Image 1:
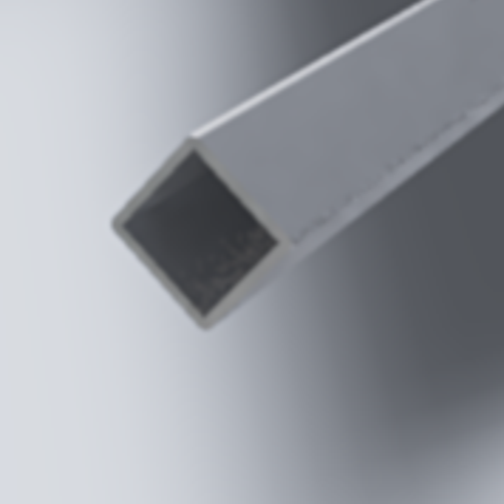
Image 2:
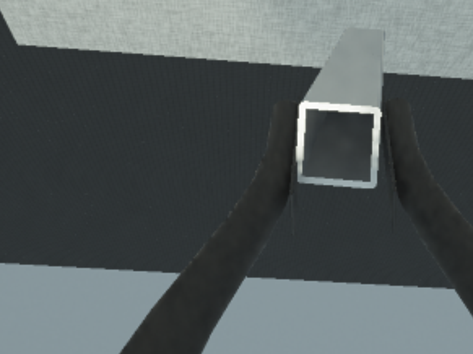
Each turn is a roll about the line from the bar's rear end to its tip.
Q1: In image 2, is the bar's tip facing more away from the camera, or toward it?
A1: away
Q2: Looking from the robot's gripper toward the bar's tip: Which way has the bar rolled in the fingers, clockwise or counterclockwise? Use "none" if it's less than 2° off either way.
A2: clockwise
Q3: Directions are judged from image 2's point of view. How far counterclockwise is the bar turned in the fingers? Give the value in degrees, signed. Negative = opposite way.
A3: -5
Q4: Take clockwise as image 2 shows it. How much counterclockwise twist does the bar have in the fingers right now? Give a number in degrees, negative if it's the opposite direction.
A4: -5
